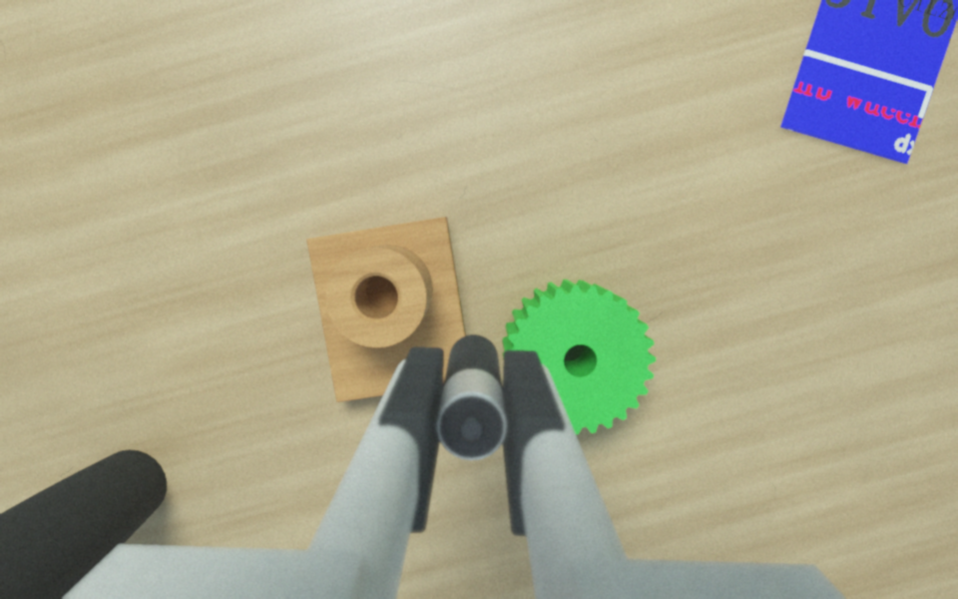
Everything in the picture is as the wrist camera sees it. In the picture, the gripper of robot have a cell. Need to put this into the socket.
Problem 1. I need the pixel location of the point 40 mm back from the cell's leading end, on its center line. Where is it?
(471, 418)

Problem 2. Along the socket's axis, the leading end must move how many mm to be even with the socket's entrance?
Hard to tell from nearly end-on: probably 17 to 35 mm. A look from the side would settle it.

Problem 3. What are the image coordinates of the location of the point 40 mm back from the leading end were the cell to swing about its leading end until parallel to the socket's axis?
(471, 409)

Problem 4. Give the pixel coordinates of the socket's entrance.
(375, 297)

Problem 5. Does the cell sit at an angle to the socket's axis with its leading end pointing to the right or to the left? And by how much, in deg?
0 deg

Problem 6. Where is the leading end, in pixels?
(473, 358)

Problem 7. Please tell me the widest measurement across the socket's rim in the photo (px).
44 px

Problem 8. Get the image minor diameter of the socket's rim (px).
43 px

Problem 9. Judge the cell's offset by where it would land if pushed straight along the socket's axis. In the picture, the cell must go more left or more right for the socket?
More left

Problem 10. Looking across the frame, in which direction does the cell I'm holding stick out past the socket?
To the right.

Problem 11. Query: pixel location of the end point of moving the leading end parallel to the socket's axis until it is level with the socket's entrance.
(474, 337)

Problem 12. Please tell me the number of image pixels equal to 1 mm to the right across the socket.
4.0

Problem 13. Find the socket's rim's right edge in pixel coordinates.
(397, 297)

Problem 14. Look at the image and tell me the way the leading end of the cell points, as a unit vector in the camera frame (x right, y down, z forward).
[0.00, -0.14, 0.99]

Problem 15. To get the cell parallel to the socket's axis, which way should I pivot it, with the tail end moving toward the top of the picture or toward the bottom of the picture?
Up

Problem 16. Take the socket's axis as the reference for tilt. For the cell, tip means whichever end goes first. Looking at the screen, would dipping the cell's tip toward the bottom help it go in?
Yes

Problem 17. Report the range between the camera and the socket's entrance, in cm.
16.9 cm

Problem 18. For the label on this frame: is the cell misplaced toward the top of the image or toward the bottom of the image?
Bottom
